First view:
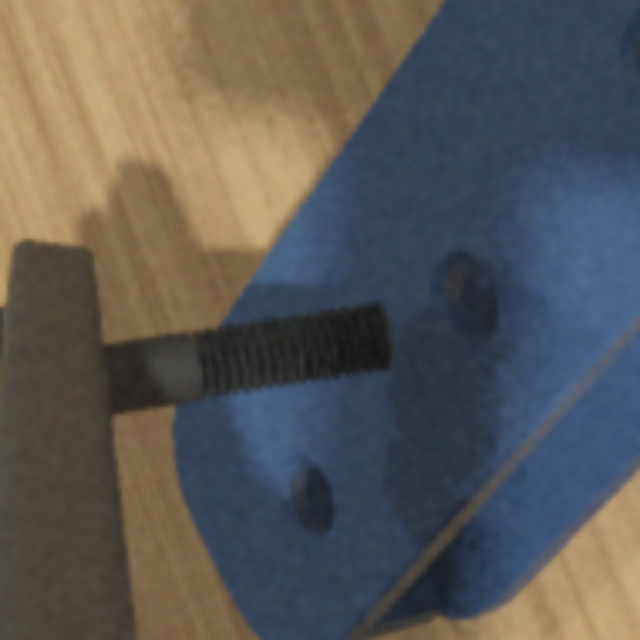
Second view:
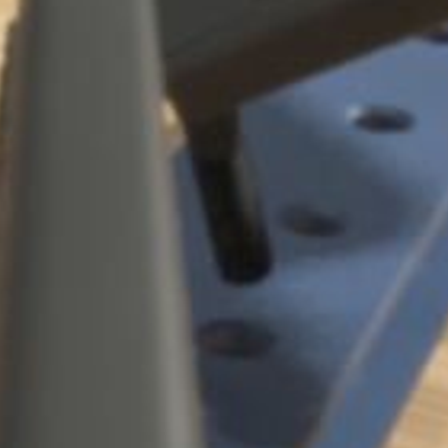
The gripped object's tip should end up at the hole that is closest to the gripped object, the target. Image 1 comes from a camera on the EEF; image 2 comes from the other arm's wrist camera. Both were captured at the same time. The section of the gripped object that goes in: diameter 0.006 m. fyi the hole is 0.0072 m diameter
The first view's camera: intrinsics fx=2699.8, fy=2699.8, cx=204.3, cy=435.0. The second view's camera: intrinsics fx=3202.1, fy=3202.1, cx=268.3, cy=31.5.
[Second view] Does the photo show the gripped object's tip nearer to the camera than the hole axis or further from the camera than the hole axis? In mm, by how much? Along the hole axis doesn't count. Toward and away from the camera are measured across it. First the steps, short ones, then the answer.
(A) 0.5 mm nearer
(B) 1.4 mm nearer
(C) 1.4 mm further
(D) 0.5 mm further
The second view: tip at (246, 270), hole at (235, 338)
The first view: tip at (382, 335), hole at (464, 303)
Let g be the gap along the axis, d the offset away from the second view's camera, and s the offset to the right in the second view
s ≈ 0.5 mm
In the second view it looks 7.0 mm out along the axis: 0.89 g + 0.45 d = 7.0
In the first view it looks 7.1 mm out along the axis: 0.78 g - 0.47 d - 0.41 s = 7.1
Solving: g = 8.5 mm, d = -1.4 mm
So: B
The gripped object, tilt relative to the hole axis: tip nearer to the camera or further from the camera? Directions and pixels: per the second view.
further
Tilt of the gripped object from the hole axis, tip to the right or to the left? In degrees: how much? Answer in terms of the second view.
right, 15 deg
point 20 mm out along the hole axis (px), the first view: (272, 342)
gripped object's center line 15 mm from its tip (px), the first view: (208, 363)
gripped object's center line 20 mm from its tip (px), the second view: (209, 113)
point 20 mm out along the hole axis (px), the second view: (251, 161)
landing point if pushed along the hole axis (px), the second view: (239, 345)
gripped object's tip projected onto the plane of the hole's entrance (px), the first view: (462, 319)
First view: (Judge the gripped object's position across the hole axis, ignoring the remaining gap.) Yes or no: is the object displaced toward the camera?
No
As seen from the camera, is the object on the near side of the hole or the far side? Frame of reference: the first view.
far
